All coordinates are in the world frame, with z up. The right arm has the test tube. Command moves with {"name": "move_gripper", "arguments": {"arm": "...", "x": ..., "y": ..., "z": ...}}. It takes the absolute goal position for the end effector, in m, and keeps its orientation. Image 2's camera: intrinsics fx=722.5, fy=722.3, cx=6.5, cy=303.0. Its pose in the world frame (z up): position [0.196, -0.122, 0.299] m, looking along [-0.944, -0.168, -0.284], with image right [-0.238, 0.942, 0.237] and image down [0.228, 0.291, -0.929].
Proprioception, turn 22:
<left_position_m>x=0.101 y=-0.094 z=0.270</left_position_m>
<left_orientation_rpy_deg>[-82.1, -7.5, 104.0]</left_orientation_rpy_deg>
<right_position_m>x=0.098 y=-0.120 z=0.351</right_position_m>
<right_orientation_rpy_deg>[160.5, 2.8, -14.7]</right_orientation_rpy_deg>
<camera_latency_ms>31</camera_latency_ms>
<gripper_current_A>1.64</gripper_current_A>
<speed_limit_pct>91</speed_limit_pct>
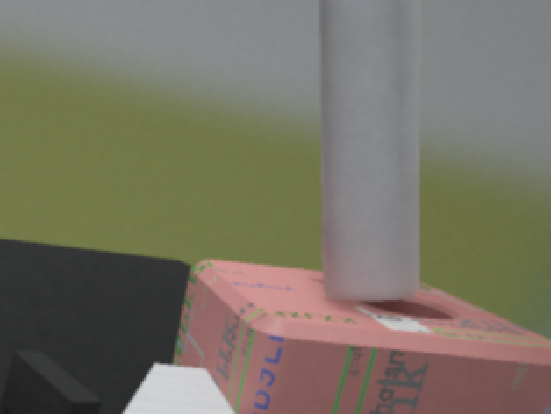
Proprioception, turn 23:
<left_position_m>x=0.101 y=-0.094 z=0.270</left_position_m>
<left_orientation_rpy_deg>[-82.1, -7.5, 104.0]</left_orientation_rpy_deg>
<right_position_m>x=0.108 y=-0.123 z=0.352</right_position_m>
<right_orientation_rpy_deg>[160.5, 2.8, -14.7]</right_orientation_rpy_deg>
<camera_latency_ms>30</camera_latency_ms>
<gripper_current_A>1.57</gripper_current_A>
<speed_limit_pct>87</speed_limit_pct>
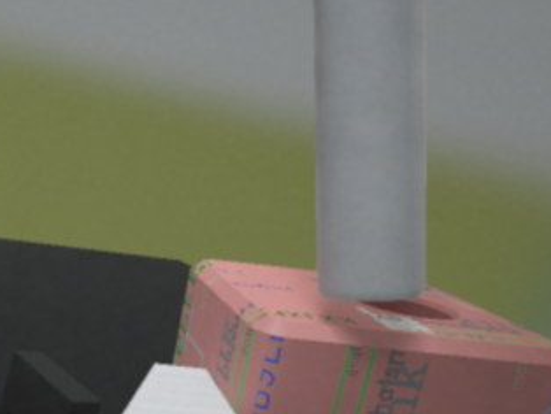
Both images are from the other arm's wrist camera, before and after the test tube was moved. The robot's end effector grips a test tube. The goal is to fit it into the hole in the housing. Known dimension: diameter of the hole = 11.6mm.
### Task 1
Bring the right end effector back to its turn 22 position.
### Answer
{"name": "move_gripper", "arguments": {"arm": "right", "x": 0.098, "y": -0.120, "z": 0.351}}
